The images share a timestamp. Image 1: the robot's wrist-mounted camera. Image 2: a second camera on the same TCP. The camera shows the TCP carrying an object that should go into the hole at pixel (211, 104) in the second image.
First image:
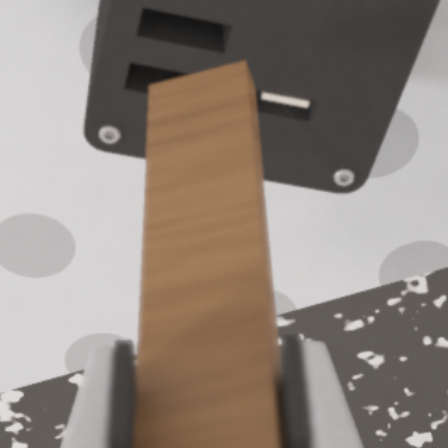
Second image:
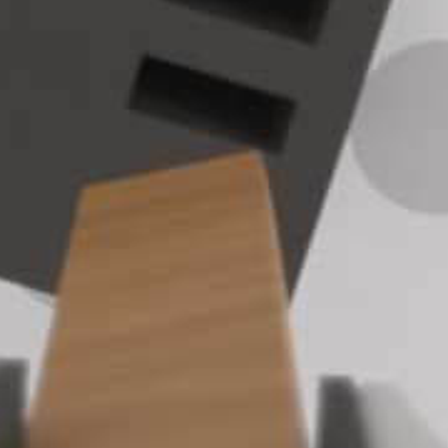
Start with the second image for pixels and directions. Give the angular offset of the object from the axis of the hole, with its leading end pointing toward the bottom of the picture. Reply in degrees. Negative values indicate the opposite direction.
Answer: 0

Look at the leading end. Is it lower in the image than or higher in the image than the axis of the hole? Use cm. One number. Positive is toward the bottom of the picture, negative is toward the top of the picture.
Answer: 0.40

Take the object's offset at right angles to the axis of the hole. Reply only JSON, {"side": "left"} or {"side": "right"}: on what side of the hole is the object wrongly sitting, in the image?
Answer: {"side": "left"}

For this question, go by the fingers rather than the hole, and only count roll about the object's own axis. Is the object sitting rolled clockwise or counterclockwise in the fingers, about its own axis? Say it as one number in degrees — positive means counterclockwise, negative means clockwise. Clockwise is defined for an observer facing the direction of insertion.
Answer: 15

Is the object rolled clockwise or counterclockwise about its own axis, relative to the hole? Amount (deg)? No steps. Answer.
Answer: counterclockwise, 30°
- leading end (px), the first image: [202, 86]
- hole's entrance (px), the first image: [184, 30]
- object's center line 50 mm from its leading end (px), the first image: [207, 288]
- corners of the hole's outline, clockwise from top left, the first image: [142, 7], [232, 25], [224, 53], [136, 35]
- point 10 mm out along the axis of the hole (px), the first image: [184, 58]
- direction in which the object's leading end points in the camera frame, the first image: [-0.04, -0.59, 0.81]
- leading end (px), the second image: [177, 199]
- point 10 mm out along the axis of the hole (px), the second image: [212, 123]
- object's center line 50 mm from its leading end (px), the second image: [171, 370]
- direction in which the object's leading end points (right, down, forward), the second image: [0.03, -0.15, 0.99]
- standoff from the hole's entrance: 2.61 cm
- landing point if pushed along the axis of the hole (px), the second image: [179, 140]
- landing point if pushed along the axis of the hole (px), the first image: [200, 11]
